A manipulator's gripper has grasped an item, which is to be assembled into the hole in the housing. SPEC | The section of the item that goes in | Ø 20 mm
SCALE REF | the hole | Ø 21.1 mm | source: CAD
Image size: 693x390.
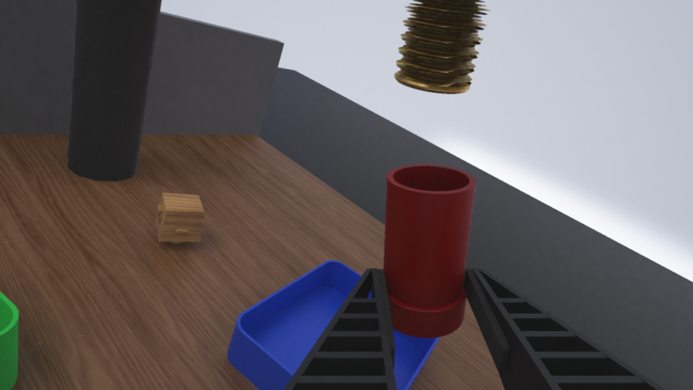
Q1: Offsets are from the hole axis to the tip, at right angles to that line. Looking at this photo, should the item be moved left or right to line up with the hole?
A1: It should be moved right.

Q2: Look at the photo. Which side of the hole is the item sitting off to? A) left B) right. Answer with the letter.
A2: A

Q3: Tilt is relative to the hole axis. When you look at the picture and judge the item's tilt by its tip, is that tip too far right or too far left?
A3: The tip is too far left.

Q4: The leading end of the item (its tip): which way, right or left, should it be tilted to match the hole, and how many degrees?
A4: Right, 8°

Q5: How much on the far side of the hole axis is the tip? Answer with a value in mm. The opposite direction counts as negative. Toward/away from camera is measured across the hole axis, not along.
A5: -0.5

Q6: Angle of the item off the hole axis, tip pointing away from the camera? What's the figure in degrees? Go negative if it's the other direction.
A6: +6

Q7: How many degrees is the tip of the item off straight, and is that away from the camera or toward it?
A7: 6°, away from the camera
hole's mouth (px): (430,177)
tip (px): (431,83)
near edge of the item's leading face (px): (429,92)
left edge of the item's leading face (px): (396,78)
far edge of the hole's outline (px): (431,166)
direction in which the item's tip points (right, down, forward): [-0.11, 0.87, 0.49]
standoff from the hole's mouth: 25.5 mm
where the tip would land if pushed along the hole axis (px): (424,177)
